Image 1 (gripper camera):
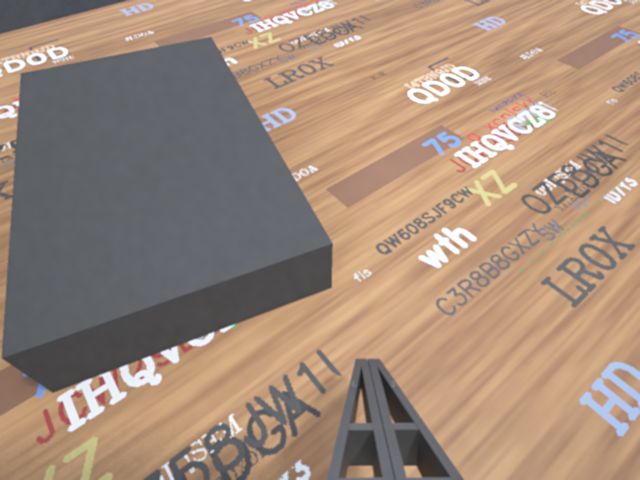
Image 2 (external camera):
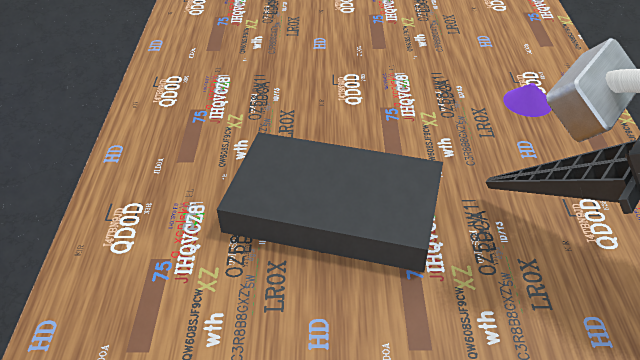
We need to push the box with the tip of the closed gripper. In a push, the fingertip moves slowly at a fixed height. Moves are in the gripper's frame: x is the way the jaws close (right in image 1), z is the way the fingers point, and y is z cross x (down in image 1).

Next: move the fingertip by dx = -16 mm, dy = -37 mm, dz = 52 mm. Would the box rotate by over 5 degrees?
Yes.

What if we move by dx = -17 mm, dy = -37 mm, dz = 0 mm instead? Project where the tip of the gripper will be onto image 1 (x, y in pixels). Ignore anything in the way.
(304, 241)

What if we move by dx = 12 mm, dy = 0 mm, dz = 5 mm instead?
(407, 358)

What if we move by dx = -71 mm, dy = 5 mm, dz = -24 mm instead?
(68, 447)

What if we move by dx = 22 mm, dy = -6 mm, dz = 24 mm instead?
(426, 312)
